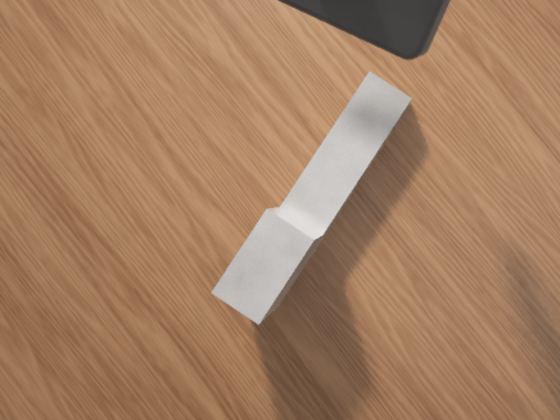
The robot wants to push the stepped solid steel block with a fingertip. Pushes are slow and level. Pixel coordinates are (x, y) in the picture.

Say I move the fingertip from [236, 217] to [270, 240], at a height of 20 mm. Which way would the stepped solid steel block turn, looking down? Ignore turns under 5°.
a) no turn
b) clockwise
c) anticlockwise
c
